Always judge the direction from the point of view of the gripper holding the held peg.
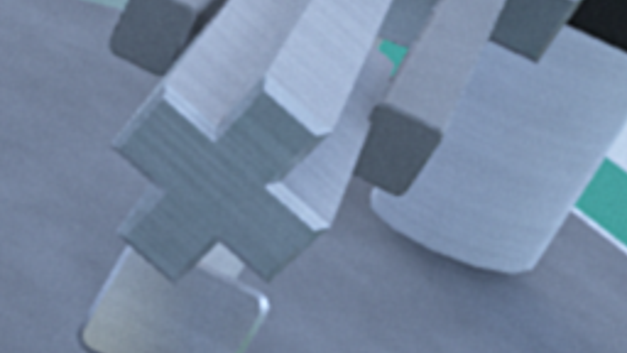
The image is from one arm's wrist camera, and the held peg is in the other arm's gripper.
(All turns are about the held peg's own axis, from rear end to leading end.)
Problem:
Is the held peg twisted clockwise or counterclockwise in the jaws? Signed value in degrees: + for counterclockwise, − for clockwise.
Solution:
15
